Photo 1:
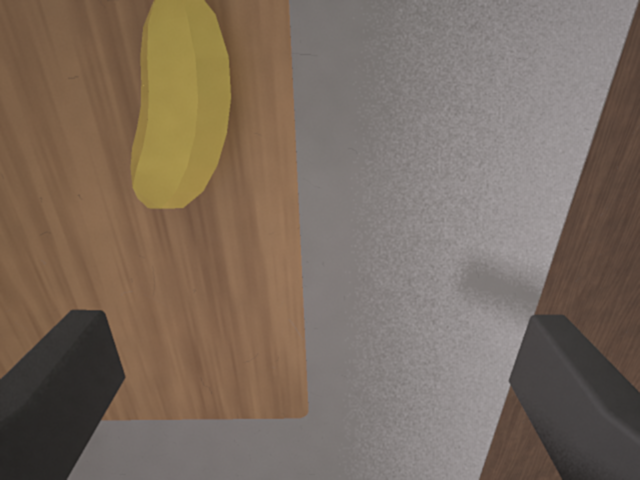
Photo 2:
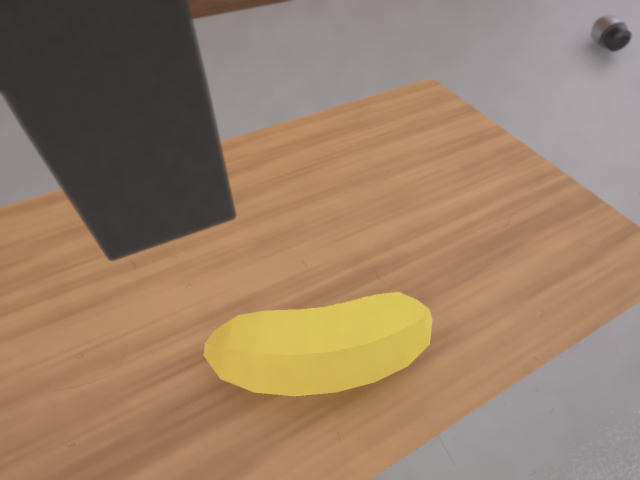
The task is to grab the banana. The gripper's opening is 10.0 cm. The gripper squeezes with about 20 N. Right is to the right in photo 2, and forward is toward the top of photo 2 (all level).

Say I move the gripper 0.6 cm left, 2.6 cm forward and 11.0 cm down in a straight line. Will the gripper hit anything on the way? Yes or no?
Yes
